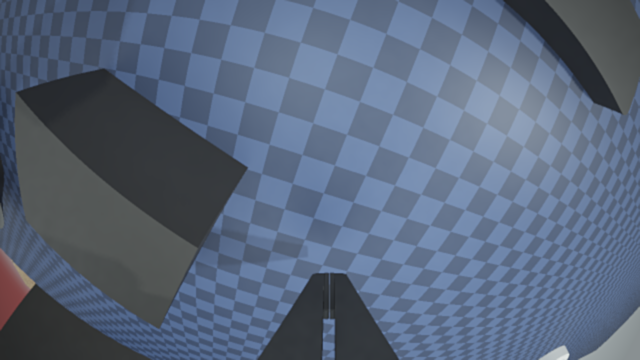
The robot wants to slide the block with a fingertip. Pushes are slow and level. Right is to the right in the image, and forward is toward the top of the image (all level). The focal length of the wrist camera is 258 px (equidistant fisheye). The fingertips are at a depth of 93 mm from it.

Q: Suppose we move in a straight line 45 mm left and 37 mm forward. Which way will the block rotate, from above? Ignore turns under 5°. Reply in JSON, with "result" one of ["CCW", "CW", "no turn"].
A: {"result": "CCW"}
